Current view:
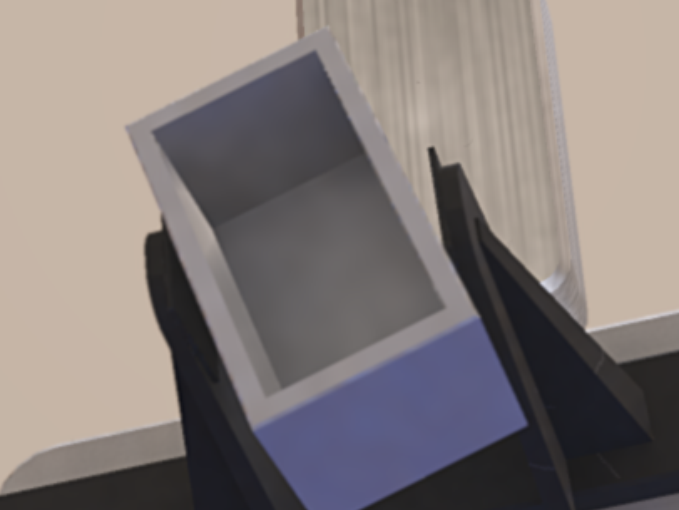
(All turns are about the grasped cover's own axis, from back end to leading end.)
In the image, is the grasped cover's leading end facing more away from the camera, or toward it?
Toward
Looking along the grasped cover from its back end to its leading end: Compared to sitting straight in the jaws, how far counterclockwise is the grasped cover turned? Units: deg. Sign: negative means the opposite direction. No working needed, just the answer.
-16
